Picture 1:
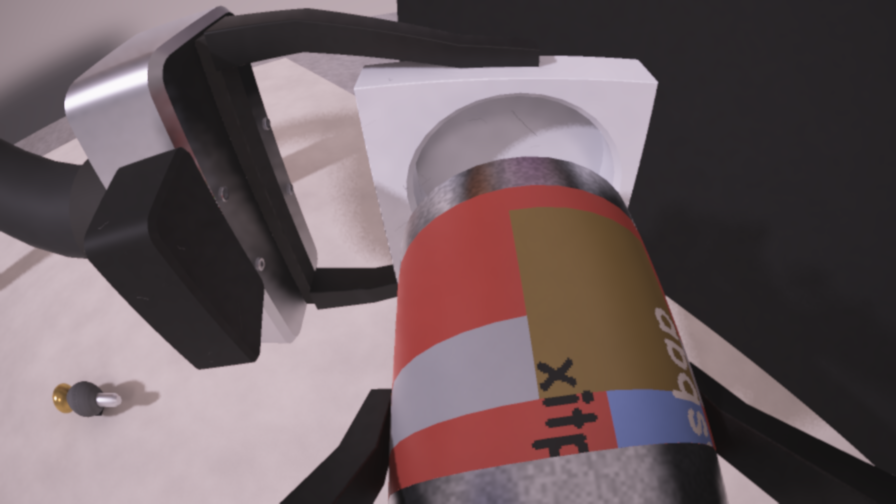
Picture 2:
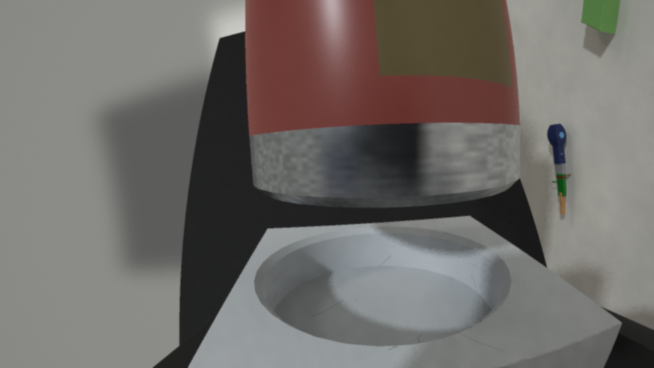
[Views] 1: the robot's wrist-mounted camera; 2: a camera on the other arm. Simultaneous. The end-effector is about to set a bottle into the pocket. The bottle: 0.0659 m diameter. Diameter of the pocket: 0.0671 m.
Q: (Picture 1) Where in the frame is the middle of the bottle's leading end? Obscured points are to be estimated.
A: (517, 248)
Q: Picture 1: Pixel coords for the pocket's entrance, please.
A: (516, 191)
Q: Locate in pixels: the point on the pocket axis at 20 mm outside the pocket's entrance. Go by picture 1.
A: (523, 234)
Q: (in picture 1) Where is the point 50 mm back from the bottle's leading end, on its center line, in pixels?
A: (544, 414)
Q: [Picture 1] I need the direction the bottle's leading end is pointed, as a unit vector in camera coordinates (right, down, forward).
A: [-0.03, -0.74, 0.67]
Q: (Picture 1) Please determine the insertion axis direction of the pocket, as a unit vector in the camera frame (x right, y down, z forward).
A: [0.00, -0.74, 0.67]
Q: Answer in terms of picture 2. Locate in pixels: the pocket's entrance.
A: (382, 265)
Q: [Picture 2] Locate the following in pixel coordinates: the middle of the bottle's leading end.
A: (386, 179)
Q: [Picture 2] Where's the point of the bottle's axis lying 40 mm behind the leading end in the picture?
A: (377, 25)
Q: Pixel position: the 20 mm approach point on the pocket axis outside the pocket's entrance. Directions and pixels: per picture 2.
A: (382, 195)
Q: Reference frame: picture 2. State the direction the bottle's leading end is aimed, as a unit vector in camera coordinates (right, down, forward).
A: [0.06, 0.98, 0.16]
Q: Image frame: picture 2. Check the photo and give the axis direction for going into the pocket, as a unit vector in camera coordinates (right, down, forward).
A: [0.05, 0.98, 0.19]
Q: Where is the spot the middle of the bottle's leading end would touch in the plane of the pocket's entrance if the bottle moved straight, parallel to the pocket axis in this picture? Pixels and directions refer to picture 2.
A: (387, 268)
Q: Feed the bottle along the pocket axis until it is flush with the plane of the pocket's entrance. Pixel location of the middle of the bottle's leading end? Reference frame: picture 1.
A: (509, 194)
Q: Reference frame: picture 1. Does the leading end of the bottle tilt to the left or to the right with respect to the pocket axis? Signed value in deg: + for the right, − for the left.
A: -1
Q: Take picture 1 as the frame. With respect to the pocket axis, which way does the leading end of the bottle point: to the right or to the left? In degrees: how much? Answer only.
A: Left, 1 degree
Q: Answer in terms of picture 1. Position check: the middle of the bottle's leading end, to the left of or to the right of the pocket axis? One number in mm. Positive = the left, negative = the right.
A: 2
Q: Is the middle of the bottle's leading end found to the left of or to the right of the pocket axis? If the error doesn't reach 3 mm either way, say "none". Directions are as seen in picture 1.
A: none
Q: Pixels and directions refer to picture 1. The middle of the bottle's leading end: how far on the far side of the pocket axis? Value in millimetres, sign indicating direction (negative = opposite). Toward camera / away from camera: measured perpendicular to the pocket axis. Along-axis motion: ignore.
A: 1
